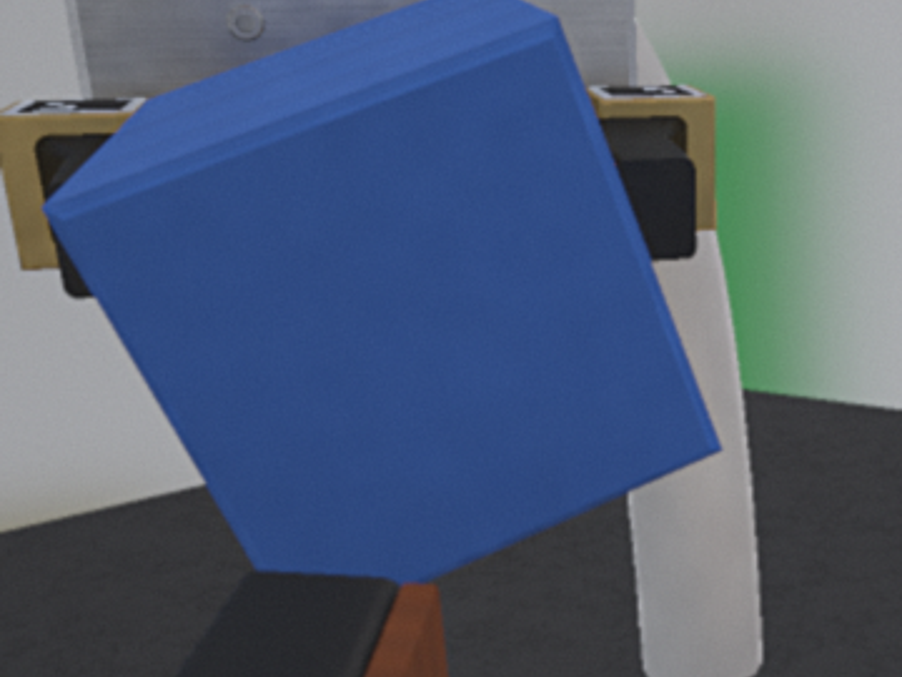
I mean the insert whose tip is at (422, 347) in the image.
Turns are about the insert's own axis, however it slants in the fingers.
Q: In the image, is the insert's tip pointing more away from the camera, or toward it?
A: Toward
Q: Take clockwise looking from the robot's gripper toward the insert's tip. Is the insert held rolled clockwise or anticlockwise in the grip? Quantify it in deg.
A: 18.9° clockwise
